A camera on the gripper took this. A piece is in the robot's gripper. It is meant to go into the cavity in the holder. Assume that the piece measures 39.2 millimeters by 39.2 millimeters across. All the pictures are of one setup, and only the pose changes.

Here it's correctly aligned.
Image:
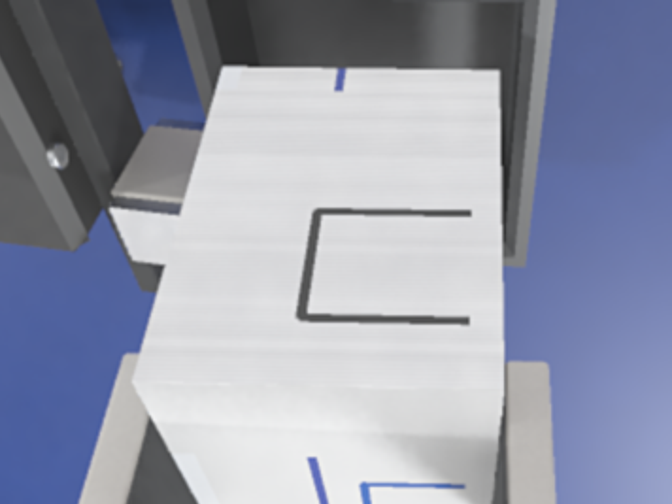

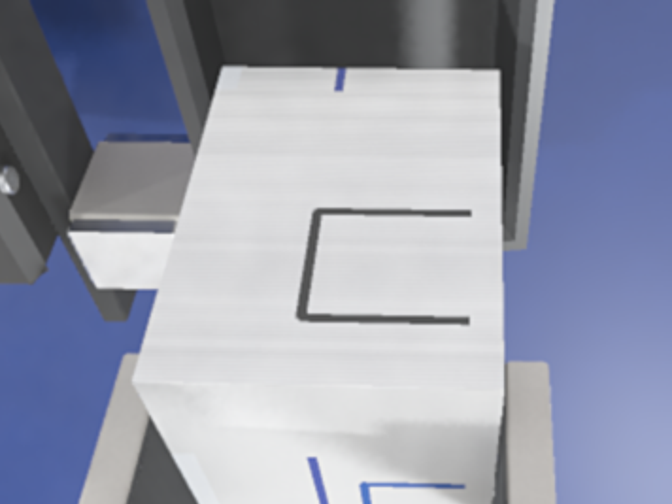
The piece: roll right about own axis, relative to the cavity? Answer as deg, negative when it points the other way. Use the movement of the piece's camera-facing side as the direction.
0
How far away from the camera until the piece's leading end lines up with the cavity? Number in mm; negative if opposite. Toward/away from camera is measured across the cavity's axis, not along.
-6.9
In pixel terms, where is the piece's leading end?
x=371, y=181
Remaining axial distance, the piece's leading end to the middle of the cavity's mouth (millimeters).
3.1 mm

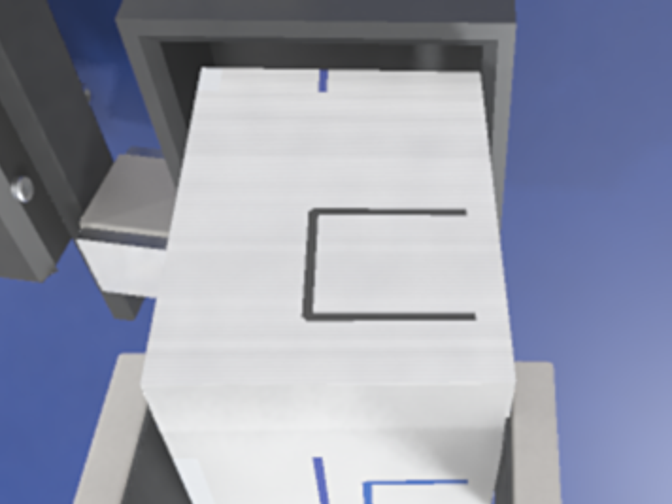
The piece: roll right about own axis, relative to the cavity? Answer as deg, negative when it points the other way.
3
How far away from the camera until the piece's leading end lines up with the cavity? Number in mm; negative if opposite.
2.2
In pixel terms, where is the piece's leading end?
x=349, y=183
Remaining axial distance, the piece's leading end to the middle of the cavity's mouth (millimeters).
1.8 mm

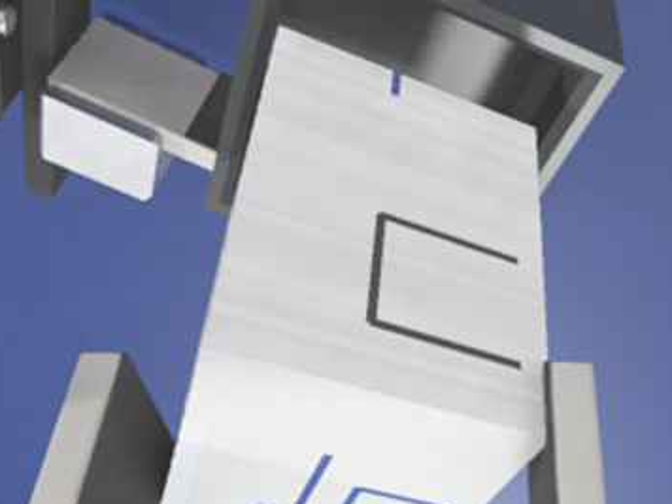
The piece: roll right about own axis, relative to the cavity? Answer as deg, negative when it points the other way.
0
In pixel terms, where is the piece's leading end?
x=370, y=181
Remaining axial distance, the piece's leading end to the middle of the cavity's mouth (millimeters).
9.8 mm

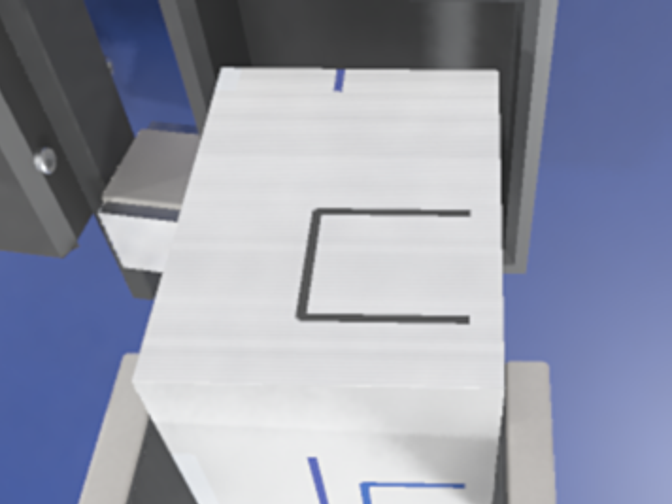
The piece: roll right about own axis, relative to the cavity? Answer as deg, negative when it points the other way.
0
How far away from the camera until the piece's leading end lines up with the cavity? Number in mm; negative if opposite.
-2.5
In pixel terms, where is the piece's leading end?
x=370, y=182
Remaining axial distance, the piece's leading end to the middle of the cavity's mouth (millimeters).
4.7 mm

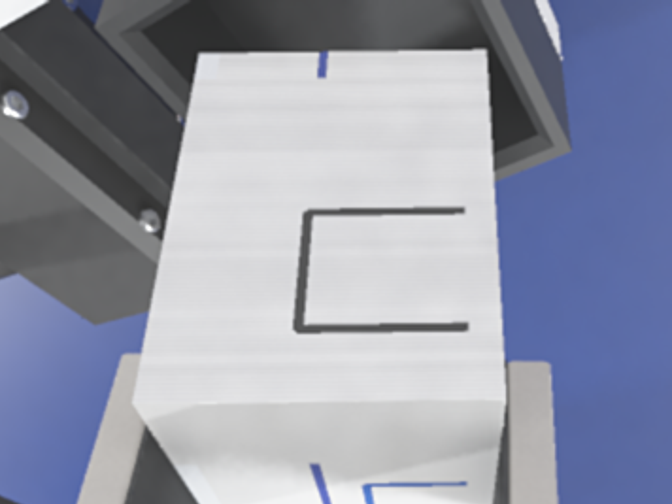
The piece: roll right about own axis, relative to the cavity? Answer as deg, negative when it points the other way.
28
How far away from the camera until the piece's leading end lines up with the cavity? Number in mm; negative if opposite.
-3.5
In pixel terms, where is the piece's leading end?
x=357, y=163
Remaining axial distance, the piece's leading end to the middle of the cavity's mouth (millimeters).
11.7 mm

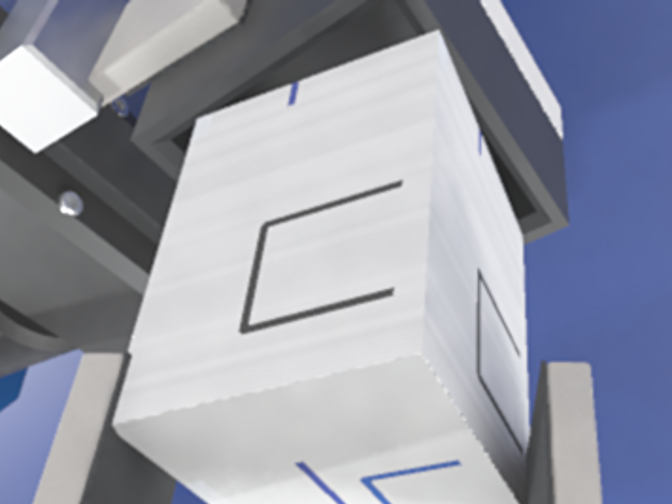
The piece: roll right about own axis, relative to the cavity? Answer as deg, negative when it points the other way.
11
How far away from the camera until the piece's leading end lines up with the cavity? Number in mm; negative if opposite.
8.3
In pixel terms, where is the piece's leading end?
x=371, y=181
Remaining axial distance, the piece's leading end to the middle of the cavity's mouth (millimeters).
8.7 mm

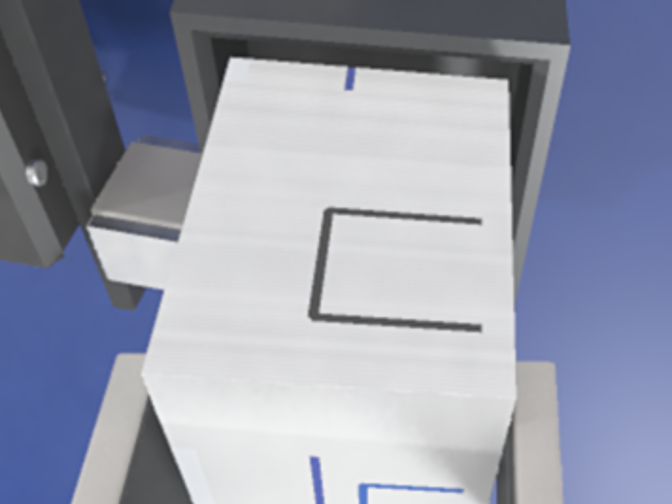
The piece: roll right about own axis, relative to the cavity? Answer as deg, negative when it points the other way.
0
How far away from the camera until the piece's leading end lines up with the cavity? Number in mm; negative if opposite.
3.0
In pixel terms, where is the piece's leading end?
x=371, y=181
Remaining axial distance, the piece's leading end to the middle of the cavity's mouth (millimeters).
1.6 mm
